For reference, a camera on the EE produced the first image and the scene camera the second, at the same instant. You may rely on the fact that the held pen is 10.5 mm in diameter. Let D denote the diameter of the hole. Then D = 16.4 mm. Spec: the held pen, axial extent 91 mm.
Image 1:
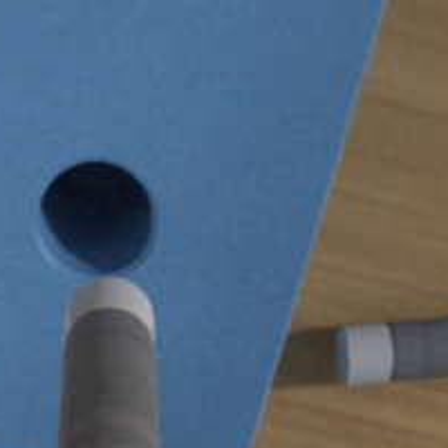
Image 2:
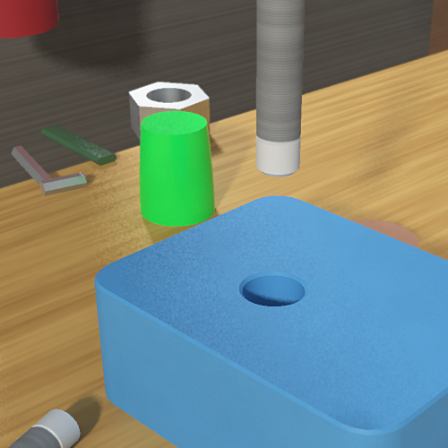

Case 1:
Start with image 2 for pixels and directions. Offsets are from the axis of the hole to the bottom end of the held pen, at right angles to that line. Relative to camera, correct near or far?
Far
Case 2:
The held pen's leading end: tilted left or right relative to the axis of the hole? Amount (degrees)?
0 degrees
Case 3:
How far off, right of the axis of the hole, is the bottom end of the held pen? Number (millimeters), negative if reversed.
0.6
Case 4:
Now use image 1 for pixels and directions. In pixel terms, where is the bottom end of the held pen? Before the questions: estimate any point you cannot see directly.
[109, 315]
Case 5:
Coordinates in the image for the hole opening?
[95, 222]
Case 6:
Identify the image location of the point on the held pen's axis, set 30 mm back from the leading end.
[108, 443]
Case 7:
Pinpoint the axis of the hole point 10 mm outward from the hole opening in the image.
[95, 250]
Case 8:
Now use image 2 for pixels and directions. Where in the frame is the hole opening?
[273, 288]
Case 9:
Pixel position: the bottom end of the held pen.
[277, 169]
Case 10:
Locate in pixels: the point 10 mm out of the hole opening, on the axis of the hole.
[274, 254]
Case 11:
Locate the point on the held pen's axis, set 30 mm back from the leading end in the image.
[280, 45]
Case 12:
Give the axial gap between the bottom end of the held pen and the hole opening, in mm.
34.6 mm
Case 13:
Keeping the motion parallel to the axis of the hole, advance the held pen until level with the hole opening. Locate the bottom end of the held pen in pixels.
[275, 293]
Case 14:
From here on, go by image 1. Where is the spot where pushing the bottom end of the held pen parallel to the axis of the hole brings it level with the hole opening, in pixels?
[109, 208]
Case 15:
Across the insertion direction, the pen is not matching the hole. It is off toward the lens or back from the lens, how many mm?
Toward the lens, 1.9 mm.
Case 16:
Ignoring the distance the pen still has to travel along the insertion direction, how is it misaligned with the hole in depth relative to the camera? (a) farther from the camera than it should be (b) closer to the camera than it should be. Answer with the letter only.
b
